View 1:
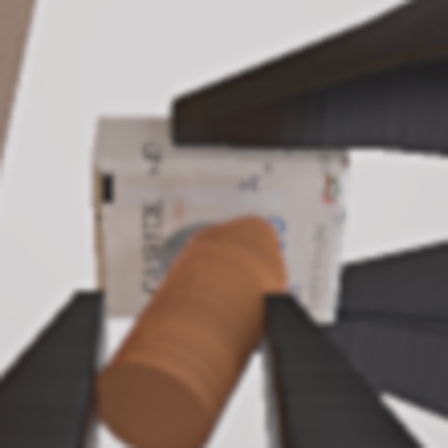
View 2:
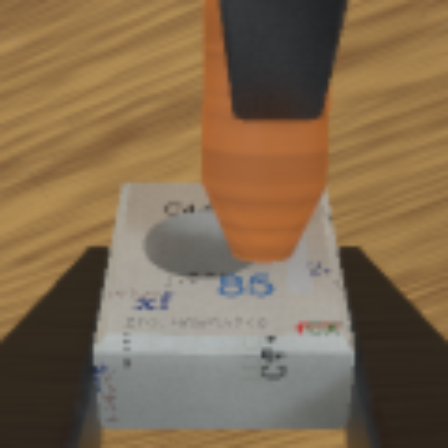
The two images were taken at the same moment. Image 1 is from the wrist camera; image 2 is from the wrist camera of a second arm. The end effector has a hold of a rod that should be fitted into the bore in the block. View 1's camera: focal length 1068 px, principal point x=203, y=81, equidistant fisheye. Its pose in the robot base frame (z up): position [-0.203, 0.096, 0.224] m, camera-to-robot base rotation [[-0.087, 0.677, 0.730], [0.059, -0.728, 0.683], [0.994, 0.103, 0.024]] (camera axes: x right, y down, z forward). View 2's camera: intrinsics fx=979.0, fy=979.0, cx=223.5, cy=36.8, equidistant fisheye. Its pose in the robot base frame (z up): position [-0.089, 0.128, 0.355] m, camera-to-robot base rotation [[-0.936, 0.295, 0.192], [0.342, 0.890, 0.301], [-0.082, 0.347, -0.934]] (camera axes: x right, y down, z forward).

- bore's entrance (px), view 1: x=207, y=264

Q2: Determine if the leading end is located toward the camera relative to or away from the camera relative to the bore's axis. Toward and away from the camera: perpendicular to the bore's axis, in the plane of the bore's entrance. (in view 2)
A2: toward

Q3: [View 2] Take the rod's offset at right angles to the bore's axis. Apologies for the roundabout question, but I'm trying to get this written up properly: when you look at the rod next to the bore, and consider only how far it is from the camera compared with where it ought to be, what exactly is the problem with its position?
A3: It's too close to the camera
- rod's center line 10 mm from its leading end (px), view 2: x=264, y=185
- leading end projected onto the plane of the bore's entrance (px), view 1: x=254, y=224

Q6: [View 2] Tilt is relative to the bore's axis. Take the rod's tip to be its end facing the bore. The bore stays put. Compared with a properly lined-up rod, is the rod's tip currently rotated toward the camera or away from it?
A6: The tip is rotated 20° toward the camera.
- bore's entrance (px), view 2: x=203, y=243
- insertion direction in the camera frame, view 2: [0.00, 0.93, 0.38]
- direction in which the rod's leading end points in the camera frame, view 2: [-0.02, 1.00, 0.03]

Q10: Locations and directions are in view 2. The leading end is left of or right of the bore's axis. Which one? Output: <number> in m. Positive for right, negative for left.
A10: 0.0085

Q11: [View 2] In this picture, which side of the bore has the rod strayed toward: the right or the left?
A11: It has strayed toward the right.
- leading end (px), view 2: x=262, y=254
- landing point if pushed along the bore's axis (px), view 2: x=261, y=273
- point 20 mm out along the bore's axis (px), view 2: x=201, y=124
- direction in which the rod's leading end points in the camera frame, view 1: [0.34, -0.40, 0.85]
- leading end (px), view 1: x=255, y=236

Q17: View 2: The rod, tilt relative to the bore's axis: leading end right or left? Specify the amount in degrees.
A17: 1° left

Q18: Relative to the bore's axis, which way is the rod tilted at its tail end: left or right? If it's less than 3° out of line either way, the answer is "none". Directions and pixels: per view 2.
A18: none
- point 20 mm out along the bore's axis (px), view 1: x=208, y=340
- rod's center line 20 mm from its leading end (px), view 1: x=215, y=305
